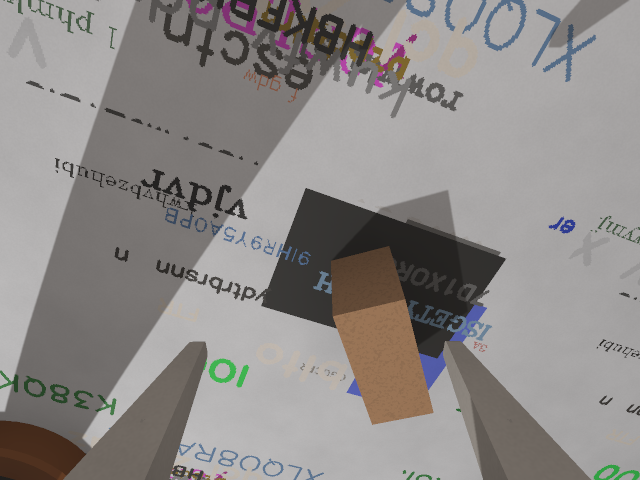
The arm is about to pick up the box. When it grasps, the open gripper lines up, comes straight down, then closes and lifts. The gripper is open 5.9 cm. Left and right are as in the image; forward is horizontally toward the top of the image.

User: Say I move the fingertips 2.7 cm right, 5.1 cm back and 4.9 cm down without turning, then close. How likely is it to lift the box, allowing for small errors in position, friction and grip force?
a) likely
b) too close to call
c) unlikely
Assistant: b

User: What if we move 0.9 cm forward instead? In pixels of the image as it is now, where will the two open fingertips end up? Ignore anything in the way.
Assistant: (201, 320) and (449, 319)

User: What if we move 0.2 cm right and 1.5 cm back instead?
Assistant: (219, 389) and (441, 388)

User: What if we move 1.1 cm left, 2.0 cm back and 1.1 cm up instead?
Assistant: (161, 440) and (400, 440)
